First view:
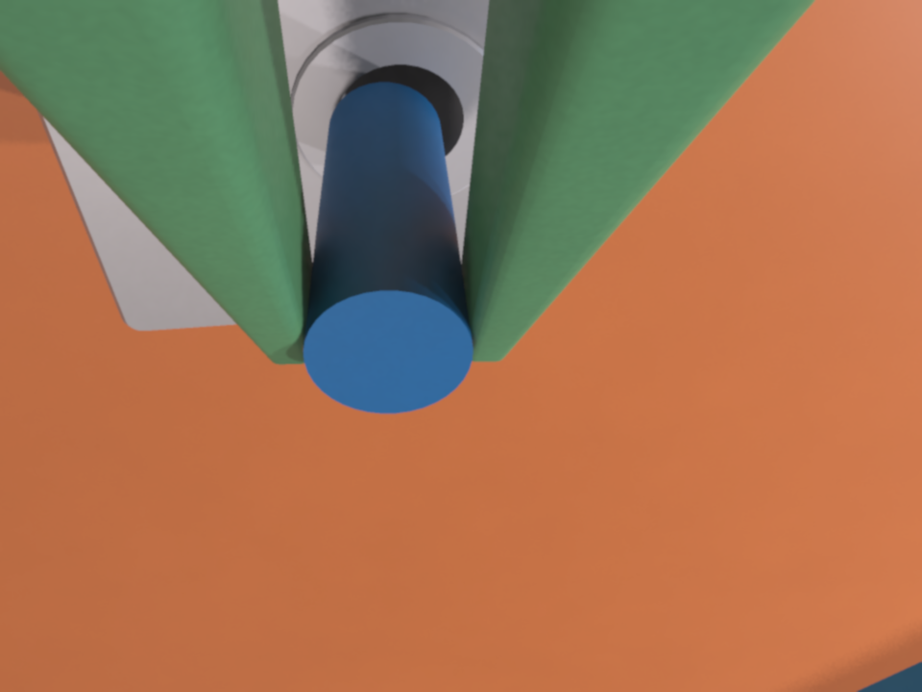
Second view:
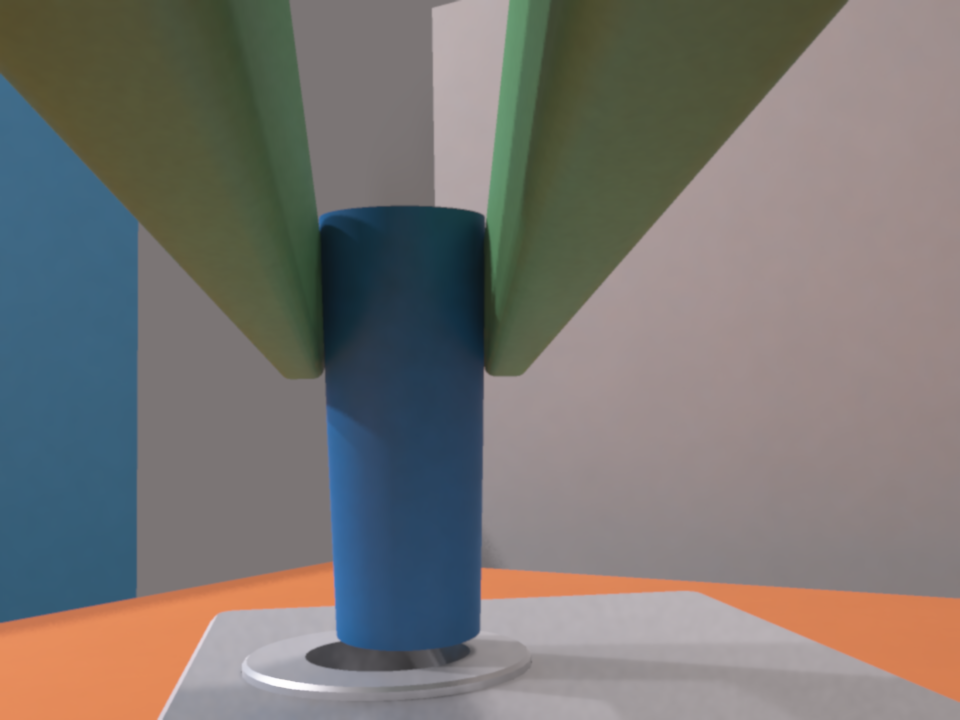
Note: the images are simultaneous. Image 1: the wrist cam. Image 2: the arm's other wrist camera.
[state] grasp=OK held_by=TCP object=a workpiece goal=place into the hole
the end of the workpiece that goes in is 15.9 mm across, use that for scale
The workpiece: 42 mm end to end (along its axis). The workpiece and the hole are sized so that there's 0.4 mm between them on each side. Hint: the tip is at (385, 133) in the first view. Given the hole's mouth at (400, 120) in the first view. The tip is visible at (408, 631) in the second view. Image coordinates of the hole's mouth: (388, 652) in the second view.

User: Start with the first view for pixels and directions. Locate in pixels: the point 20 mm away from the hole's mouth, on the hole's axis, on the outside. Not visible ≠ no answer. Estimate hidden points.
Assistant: (403, 217)
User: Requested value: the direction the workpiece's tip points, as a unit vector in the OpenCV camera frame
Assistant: [-0.06, -0.68, 0.73]
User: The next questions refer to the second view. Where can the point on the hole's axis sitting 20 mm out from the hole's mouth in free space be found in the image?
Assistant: (386, 453)
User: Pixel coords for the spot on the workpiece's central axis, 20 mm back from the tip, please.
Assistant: (405, 434)
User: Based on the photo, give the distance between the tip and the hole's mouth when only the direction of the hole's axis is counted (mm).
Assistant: 2 mm
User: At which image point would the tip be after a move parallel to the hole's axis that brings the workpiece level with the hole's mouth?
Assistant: (409, 650)
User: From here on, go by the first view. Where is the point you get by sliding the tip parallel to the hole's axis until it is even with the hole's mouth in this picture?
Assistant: (384, 124)
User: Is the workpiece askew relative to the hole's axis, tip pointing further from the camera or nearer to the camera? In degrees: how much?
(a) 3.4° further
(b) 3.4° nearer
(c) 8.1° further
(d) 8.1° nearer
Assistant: a
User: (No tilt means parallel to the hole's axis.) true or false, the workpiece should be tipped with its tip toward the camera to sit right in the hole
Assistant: true
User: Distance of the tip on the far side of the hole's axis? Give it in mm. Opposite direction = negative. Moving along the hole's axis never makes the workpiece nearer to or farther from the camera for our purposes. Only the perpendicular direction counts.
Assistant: +1
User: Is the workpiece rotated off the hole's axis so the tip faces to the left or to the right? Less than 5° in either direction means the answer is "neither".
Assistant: neither
